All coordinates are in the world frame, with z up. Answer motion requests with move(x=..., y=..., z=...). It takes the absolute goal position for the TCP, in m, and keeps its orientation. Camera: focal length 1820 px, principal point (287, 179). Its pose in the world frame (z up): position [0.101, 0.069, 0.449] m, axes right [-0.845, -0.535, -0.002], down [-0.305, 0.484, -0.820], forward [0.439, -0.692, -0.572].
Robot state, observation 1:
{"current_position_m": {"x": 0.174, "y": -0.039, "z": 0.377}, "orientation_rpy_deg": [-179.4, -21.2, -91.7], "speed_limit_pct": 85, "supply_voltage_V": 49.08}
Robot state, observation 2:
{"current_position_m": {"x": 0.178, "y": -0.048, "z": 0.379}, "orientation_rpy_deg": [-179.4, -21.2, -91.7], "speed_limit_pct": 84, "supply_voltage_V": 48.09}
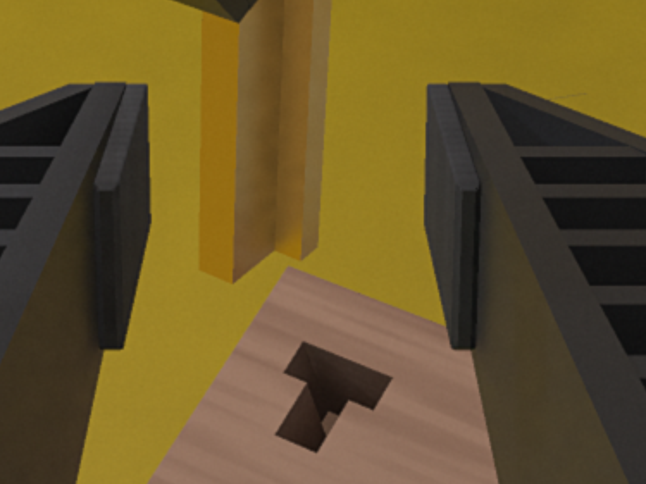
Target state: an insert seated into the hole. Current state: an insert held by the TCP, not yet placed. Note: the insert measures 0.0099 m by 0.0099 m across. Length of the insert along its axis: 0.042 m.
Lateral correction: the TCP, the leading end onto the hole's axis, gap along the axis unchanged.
move(x=0.175, y=-0.048, z=0.379)
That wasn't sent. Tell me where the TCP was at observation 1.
{"x": 0.174, "y": -0.039, "z": 0.377}
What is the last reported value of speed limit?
84%
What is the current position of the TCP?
{"x": 0.178, "y": -0.048, "z": 0.379}
